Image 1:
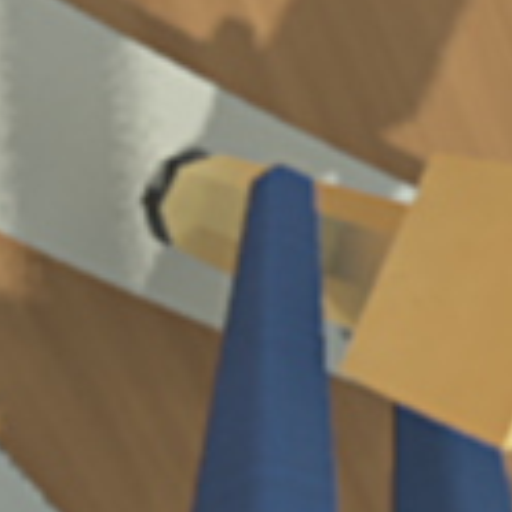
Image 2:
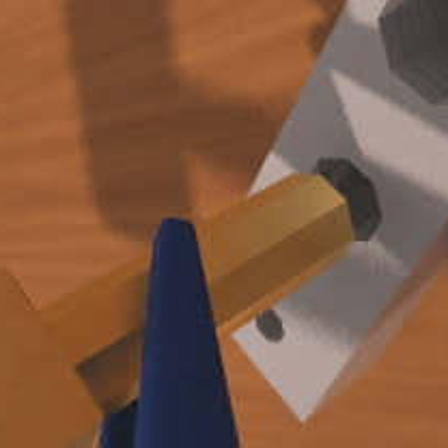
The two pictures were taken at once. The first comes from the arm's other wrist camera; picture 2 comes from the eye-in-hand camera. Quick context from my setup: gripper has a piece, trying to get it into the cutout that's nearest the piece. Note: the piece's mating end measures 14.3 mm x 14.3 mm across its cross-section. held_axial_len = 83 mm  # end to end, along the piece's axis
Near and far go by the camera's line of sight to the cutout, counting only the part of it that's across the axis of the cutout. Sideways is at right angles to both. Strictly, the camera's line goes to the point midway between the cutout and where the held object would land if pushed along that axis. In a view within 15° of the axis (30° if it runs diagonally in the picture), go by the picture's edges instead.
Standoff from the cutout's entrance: 7.0 mm
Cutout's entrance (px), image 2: (343, 199)
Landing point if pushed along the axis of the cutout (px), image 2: (343, 199)
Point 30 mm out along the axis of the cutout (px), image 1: (294, 239)
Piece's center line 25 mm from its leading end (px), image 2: (216, 276)
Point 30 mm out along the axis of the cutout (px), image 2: (225, 270)
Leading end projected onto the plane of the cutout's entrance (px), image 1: (192, 200)
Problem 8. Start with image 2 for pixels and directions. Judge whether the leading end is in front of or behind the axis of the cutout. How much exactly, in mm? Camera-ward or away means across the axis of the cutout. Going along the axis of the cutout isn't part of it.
Behind, 0.1 mm
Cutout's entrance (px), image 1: (192, 201)
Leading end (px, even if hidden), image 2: (318, 214)
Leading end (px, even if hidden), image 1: (212, 208)
